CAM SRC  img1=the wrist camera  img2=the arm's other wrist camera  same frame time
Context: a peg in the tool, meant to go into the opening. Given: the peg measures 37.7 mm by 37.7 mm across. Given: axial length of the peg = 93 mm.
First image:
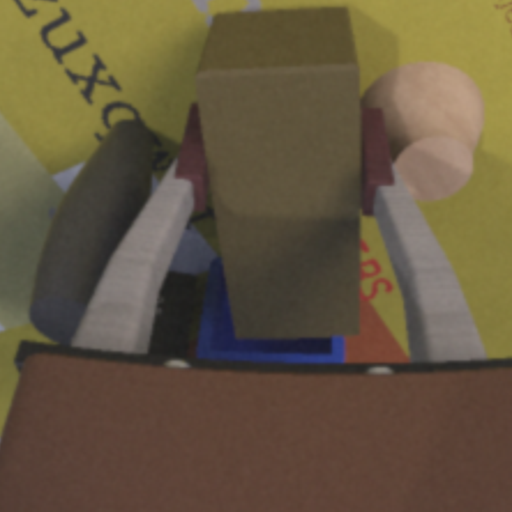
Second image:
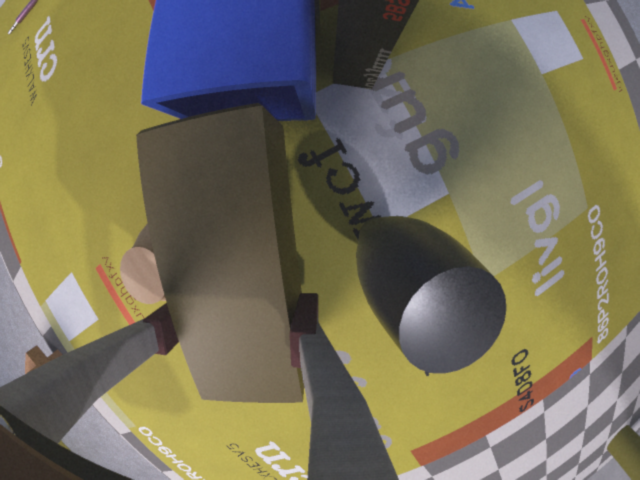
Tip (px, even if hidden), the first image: (298,297)
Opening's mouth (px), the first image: (273,307)
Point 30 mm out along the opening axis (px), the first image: (274,244)
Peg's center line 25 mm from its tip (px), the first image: (293,241)
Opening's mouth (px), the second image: (239,108)
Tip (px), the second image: (217,124)
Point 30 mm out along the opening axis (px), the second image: (240,203)
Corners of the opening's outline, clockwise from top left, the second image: (155,102), (294,85), (305,118), (207,124)
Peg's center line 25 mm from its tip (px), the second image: (225,199)
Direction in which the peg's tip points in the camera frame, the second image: [-0.09, -0.96, -0.26]
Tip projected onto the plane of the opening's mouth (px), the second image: (217,112)
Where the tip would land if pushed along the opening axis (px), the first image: (297,304)

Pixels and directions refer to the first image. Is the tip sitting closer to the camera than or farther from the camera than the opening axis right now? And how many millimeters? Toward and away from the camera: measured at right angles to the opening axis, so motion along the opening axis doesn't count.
1.8 mm farther

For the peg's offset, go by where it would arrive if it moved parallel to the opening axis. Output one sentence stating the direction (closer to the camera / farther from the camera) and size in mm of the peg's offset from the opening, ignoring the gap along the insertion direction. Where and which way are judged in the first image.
The peg is 1.8 mm farther from the camera.

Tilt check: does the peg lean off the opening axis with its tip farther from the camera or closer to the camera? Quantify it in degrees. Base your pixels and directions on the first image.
3° closer

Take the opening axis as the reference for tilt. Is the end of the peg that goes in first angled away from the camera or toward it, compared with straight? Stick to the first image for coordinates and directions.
toward

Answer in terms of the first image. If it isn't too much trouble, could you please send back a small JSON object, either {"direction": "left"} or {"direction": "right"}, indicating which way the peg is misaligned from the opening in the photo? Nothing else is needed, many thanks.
{"direction": "right"}

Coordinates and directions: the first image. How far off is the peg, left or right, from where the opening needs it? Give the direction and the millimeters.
8.0 mm right

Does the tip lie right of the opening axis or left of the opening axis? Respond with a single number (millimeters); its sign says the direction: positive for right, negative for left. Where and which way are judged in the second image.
-7.1

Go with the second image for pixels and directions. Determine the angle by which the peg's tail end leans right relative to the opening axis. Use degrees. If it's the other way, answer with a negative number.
6
